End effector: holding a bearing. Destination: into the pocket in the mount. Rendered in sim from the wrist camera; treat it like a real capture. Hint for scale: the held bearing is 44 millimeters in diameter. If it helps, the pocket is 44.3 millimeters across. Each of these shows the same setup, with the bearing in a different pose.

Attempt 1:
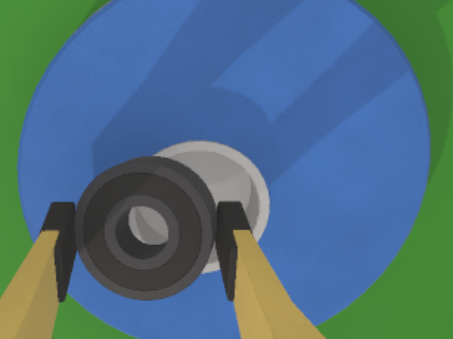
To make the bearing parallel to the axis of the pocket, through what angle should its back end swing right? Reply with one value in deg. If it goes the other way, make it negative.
10
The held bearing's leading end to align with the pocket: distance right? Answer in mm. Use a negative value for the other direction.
15.5
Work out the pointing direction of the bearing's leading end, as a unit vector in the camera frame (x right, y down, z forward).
[0.18, -0.21, 0.96]

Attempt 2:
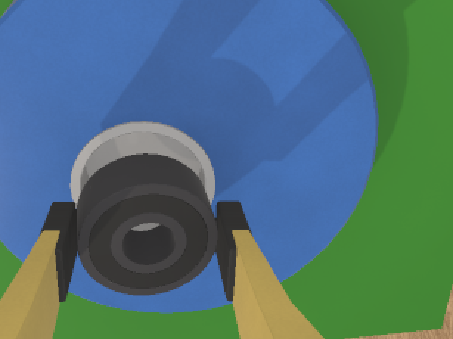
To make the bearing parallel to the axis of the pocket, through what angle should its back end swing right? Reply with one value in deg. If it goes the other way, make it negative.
-6
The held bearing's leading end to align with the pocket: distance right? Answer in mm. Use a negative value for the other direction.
0.0
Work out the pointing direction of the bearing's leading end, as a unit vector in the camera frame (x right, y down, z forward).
[-0.13, -0.59, 0.79]

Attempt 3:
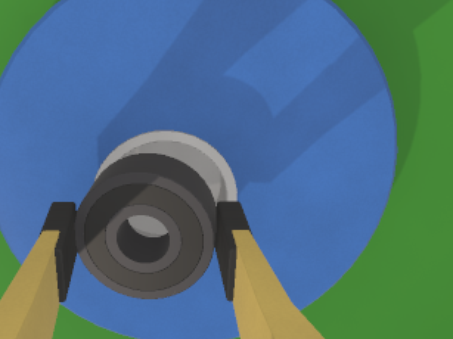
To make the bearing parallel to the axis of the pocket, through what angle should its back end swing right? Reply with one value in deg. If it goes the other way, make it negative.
9
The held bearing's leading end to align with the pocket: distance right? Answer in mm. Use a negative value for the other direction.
4.8
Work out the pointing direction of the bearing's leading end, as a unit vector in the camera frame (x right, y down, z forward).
[0.13, -0.43, 0.89]
